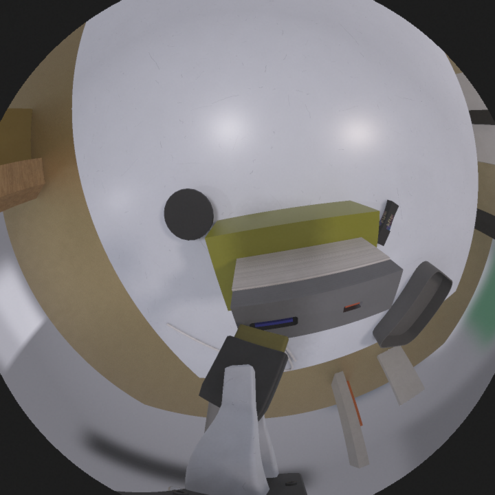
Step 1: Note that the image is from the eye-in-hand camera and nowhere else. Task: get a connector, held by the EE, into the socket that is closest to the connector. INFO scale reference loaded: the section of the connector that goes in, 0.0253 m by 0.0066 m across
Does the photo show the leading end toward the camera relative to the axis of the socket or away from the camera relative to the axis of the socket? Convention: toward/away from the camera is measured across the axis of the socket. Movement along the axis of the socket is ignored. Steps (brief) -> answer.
Leading end at [263, 332], socket at [274, 324]
Gap along the axis ≈ 6.9 mm
Pushed straight in, it lands at [263, 322]
Its miss has a component of 3.7 px toward the camera
Scale that way ≈ 1.23 px/mm
Offset = 3.7 / 1.23 = 3.0 mm
=> Toward
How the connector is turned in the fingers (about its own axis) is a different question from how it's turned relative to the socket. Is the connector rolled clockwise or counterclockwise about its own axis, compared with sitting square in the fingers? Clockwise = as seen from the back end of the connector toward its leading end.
Clockwise
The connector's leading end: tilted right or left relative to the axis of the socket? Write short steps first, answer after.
Leading end at [263, 332]
10 mm back along its center line: [256, 350]
If it were straight, that would be at [264, 348]
The difference has a component of 9.3 px left
At about 2.2 px/mm, that's 9.3 / 2.2 = 4.2 mm
Its back end leans asin(4.2 / 10) = 25° that way, so its leading end points right
=> Right
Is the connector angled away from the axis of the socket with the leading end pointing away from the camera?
No
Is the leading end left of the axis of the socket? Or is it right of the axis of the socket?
Left
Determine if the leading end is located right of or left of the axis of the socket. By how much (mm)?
Left, 5.6 mm
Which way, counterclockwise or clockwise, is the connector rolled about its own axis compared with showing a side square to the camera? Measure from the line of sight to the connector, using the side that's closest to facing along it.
Counterclockwise
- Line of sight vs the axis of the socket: 50 deg
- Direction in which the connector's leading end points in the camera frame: [0.39, -0.68, 0.63]
